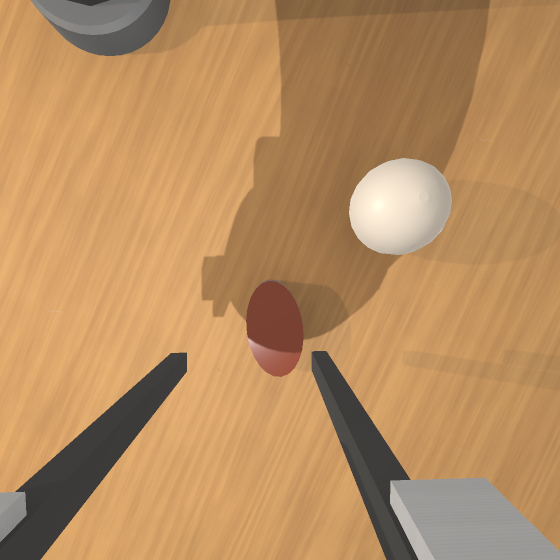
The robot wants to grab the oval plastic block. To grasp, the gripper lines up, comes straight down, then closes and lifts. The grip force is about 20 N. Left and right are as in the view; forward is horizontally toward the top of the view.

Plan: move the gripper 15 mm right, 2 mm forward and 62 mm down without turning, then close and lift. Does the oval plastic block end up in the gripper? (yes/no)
yes

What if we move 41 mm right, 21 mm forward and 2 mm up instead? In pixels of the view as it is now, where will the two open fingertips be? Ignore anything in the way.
(270, 320) and (394, 319)

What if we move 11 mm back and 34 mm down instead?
(204, 359) and (302, 358)

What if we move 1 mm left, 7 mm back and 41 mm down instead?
(205, 348) and (299, 347)

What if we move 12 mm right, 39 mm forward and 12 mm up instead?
(204, 283) and (343, 282)

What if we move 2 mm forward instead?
(186, 358) and (311, 356)

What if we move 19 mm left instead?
(147, 362) and (273, 360)

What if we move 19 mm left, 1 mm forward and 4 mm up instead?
(144, 362) and (274, 361)
